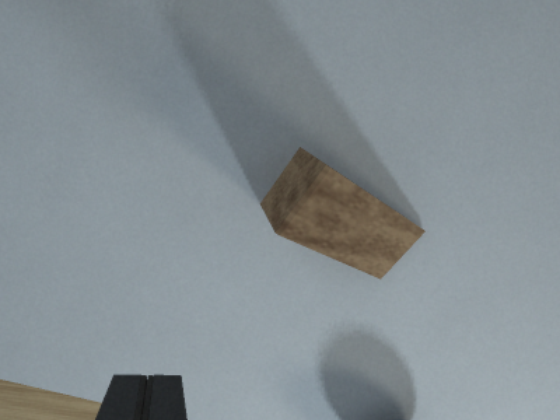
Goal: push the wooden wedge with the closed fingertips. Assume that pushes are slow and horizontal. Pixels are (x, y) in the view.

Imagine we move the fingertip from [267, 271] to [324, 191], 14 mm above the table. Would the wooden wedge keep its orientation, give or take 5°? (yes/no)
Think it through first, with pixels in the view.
In the view, it goes mostly up.
The center of mass is at [333, 214].
The push's line passes left of the center of mass.
Pushing up, left of the center of mass, turns it clockwise.
Answer: no
